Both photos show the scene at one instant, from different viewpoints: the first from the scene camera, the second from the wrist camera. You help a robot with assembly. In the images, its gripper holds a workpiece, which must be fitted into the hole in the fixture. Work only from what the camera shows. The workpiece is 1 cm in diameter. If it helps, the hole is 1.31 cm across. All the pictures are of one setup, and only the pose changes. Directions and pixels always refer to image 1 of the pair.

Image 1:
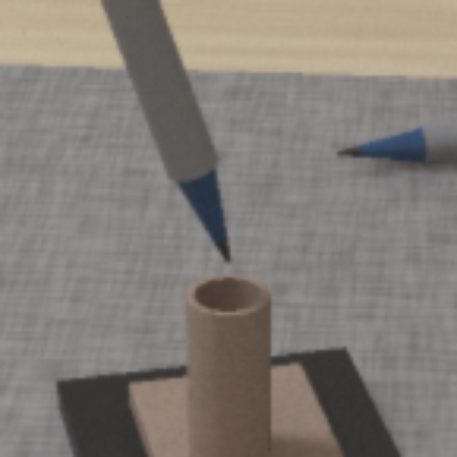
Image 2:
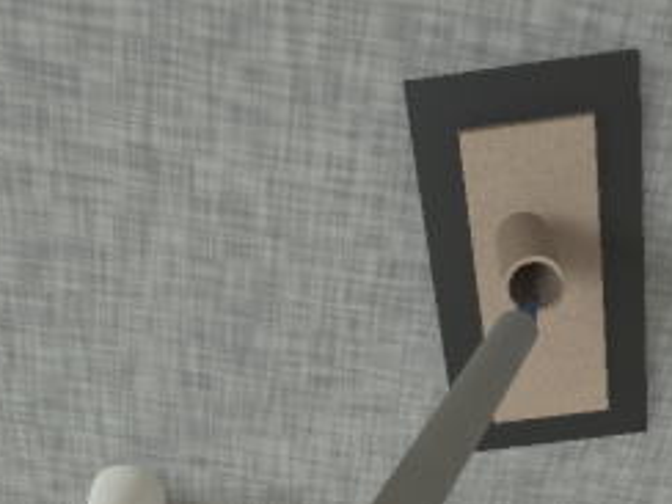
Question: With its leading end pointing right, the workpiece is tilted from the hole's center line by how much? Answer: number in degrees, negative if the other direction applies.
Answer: 17.9

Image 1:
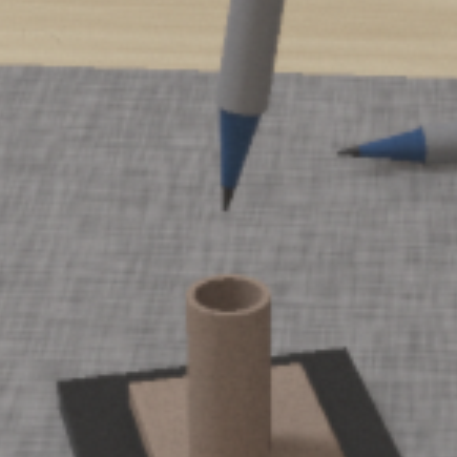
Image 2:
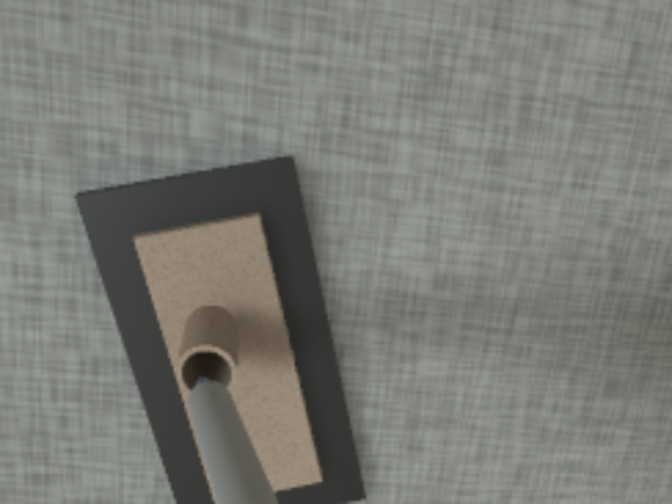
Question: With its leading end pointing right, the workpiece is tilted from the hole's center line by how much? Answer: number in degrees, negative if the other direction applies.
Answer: -8.6

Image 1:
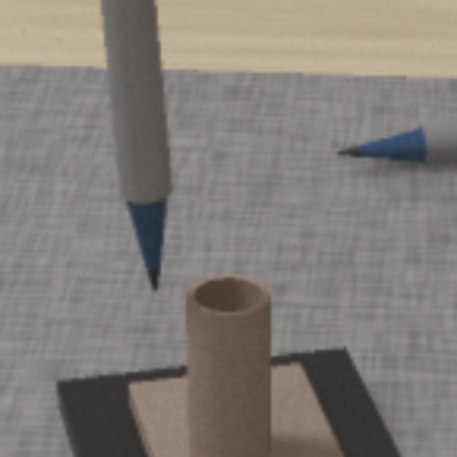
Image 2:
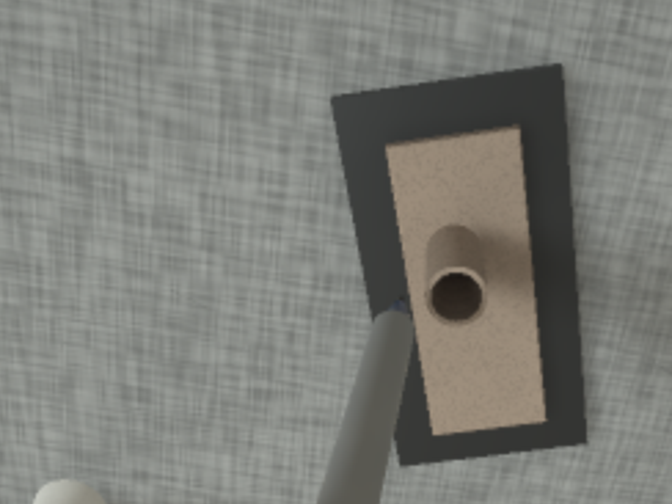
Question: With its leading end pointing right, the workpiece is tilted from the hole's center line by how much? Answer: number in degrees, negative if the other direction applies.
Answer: 3.5
